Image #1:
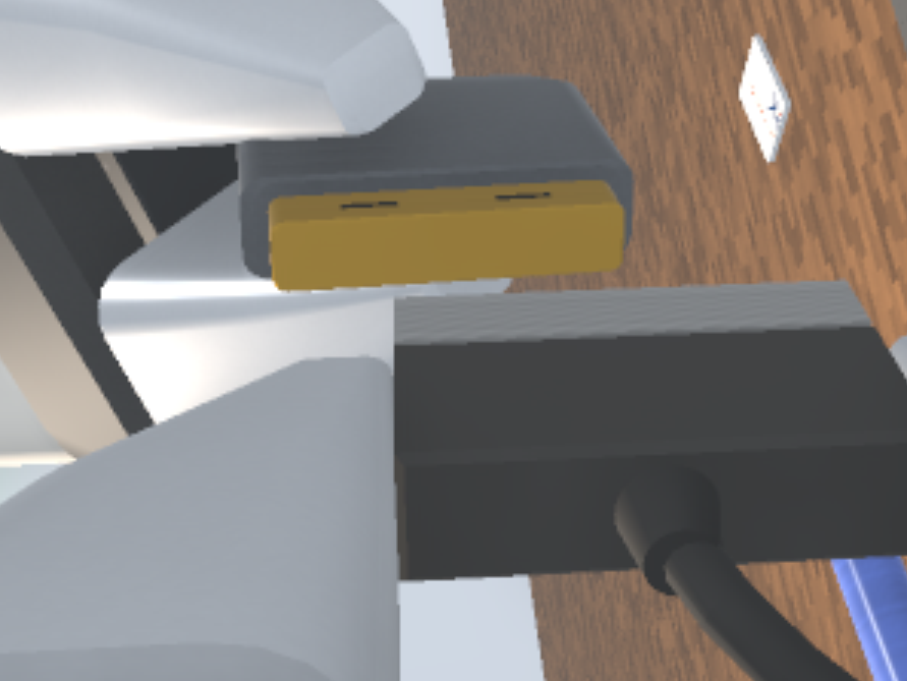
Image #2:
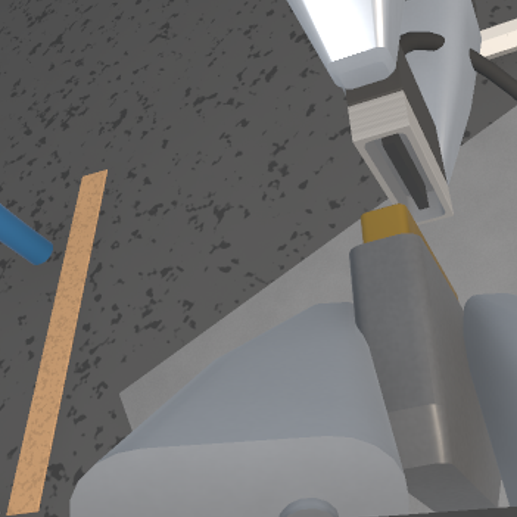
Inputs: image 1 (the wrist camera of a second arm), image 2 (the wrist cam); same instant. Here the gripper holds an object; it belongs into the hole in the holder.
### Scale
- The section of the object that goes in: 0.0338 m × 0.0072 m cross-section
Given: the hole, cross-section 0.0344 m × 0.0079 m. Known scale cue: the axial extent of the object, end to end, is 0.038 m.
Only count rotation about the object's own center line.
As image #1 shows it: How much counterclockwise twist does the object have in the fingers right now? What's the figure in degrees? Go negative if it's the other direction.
-22
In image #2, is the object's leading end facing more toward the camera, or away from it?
Away
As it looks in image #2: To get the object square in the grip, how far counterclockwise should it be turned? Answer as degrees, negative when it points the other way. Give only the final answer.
-22
